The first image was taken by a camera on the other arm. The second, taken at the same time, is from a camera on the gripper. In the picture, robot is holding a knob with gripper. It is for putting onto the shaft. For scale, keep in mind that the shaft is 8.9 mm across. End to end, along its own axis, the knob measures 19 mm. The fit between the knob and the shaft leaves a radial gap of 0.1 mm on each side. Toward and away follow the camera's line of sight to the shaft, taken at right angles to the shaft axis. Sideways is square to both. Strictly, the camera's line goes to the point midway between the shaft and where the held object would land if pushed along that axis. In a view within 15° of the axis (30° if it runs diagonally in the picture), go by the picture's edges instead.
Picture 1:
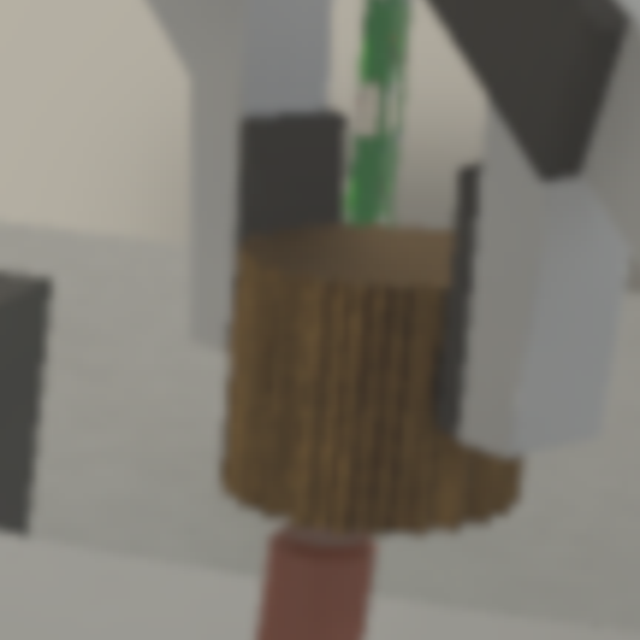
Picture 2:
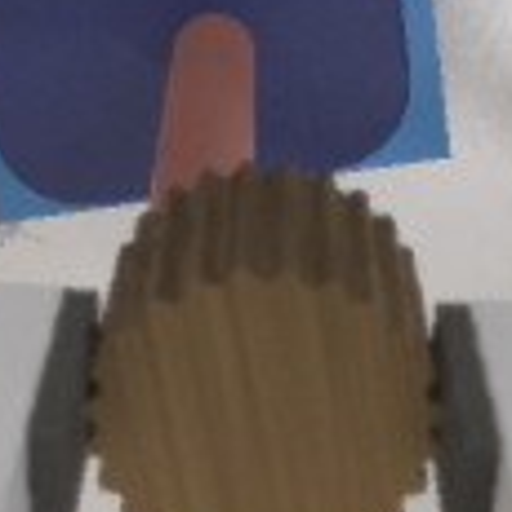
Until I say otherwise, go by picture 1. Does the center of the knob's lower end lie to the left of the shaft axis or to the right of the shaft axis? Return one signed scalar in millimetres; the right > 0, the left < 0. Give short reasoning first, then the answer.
Leading end at (370, 488), shaft at (324, 531)
Gap along the axis ≈ 5.3 mm
Pushed straight on, it lands at (361, 552)
Its miss has a component of 39.3 px to the right
Scale that way ≈ 12.62 px/mm
Offset = 39.3 / 12.62 = 3.1 mm
Answer: 3.1
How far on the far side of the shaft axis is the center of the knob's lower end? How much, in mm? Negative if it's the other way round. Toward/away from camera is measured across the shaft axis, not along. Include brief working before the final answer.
Picture 1: leading end at (370, 488), shaft at (324, 531)
Picture 2: leading end at (265, 303), shaft at (196, 266)
Let g be the gap along the axis, d the offset away from picture 1's camera, and s the offset to the right in picture 1
s ≈ 3.1 mm
In picture 1 it looks 3.6 mm out along the axis: 0.95 g + 0.31 d = 3.6
In picture 2 it looks 5.4 mm across the axis (right is positive): -0.79 d + 0.61 s = 5.4
Solving: g = 5.2 mm, d = -4.4 mm
Answer: -4.4
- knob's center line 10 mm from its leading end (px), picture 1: (381, 364)
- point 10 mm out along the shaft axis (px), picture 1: (339, 411)
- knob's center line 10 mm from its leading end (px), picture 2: (264, 366)
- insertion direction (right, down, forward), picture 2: [-0.02, -0.40, 0.91]
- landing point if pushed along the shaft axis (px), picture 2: (265, 274)
